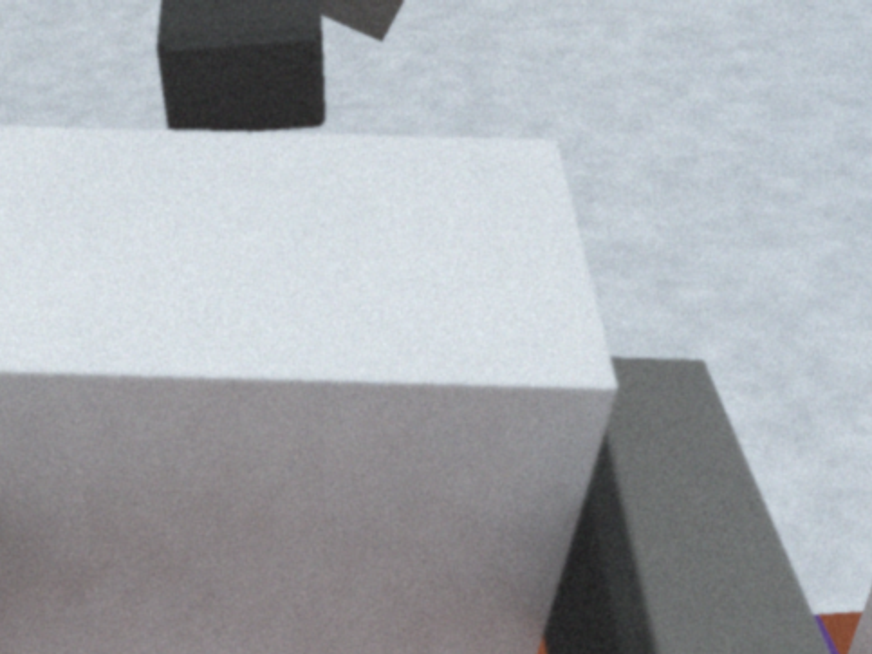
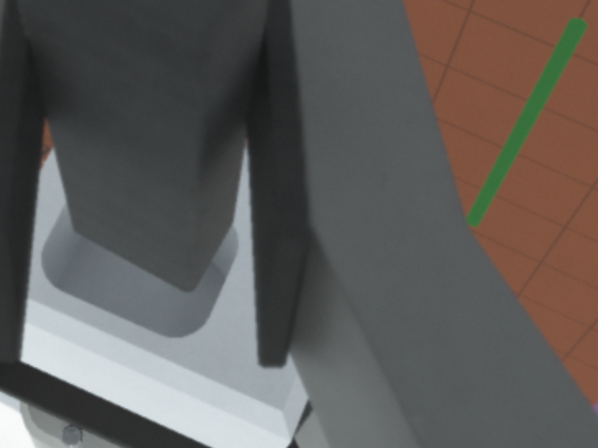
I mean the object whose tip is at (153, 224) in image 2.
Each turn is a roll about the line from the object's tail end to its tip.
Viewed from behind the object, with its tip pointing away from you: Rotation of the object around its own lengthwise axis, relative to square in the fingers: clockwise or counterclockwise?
clockwise

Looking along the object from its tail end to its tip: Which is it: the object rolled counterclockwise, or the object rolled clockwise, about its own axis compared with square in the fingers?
clockwise

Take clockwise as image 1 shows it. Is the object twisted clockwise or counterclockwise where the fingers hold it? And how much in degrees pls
29° counterclockwise

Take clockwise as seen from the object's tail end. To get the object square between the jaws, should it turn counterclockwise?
yes
